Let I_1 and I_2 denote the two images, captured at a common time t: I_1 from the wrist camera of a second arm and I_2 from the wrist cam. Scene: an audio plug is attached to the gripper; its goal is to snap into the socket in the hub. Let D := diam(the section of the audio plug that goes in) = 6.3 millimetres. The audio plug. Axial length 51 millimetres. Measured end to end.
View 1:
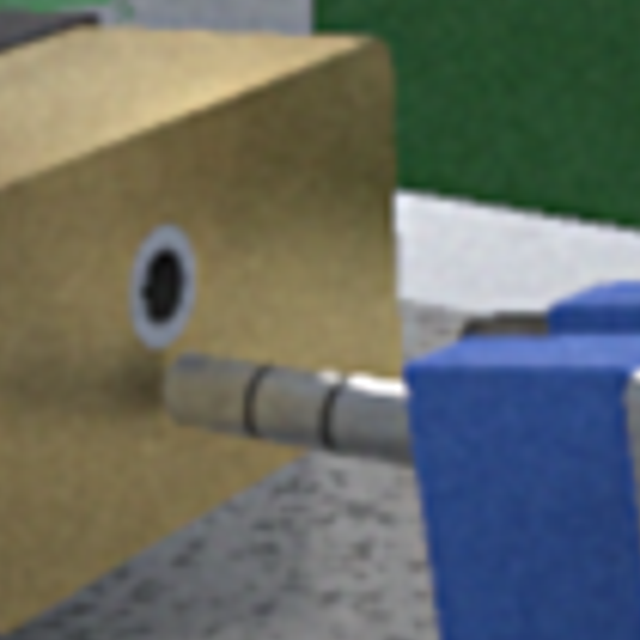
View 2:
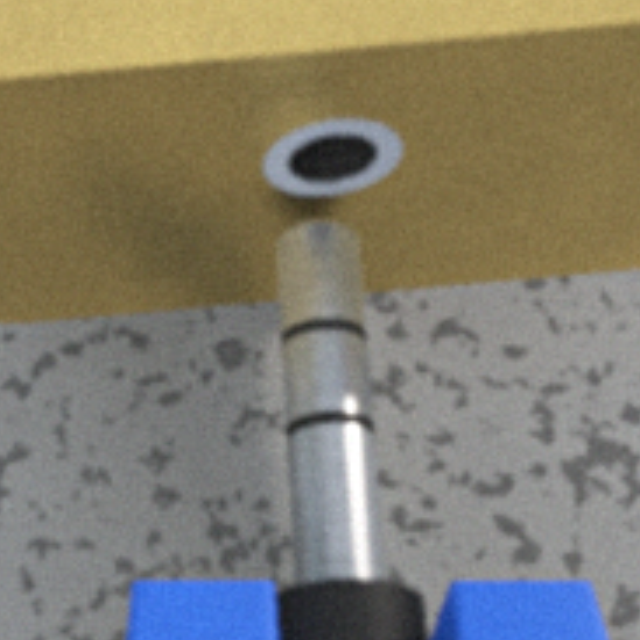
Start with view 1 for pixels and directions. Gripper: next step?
Swing the audio plug's rear end 4° farther from the camera, pivoting on its tip. Move the audio plug 8.2 mm up in the image and 2.1 mm closer to the camera. Then slide it straight in.
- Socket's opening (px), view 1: [162, 286]
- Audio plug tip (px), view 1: [177, 387]
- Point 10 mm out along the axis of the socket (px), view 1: [266, 297]
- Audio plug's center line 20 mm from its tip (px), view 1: [379, 422]
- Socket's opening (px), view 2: [332, 158]
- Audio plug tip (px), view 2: [316, 233]
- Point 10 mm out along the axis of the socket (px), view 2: [352, 276]
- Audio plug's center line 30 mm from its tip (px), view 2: [341, 605]
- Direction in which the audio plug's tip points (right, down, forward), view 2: [0.00, -0.89, 0.45]
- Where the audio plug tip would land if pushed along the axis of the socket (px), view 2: [314, 217]
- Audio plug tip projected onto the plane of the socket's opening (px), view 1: [164, 385]

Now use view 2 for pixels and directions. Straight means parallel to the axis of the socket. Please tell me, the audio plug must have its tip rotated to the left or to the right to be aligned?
To the left.

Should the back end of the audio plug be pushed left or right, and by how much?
Right, 4°

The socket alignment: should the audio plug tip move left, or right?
Right

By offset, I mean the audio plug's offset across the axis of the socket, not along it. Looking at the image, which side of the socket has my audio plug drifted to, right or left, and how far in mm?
Left, 2.1 mm
